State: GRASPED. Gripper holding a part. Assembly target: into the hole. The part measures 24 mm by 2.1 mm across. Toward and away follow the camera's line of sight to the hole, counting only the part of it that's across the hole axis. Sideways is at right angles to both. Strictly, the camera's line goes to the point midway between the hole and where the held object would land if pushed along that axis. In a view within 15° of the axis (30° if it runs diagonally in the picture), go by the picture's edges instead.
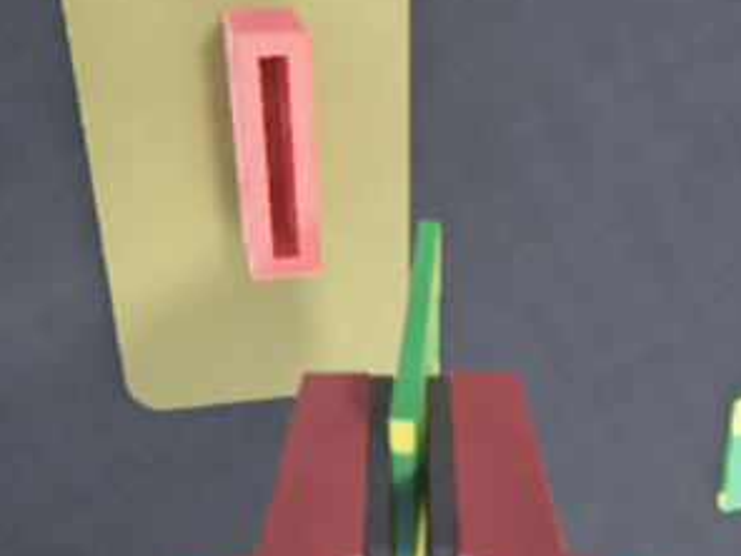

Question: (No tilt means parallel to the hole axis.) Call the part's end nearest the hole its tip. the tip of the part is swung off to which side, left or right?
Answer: right
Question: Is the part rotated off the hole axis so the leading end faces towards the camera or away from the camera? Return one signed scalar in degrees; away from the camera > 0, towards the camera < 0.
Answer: -1.4
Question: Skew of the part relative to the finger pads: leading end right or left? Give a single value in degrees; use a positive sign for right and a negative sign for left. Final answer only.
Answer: 4.8
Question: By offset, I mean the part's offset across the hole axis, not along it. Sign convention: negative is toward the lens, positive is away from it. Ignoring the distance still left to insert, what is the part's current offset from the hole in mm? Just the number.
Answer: 14.2
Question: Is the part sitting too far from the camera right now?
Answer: Yes
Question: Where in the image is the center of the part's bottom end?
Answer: (429, 316)
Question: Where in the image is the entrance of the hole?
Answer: (280, 162)
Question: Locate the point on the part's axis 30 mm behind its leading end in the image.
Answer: (406, 509)
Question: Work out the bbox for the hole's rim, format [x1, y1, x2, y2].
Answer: [257, 54, 300, 259]
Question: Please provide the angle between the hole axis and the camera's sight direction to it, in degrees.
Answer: 18.9°
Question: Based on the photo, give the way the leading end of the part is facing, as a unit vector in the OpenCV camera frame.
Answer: [0.09, -0.65, 0.76]
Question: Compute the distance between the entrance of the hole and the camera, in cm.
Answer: 13.4 cm
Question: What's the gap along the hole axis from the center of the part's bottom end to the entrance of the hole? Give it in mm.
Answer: 25.5 mm
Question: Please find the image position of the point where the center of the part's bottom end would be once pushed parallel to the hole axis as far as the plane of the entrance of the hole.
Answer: (382, 231)
